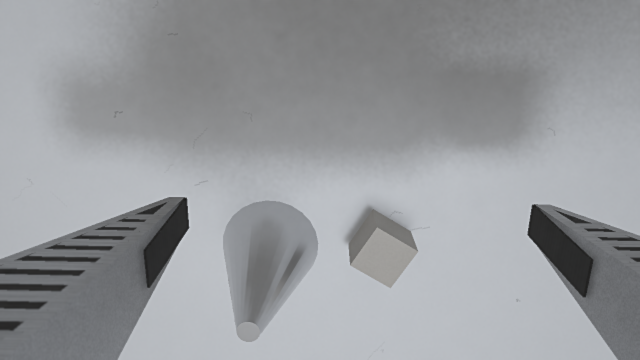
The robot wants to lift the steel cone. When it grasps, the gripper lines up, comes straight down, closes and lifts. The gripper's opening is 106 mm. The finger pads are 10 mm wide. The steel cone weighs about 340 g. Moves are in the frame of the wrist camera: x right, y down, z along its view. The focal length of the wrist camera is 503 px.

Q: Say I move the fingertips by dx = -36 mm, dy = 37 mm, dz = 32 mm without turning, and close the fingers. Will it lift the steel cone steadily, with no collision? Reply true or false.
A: true
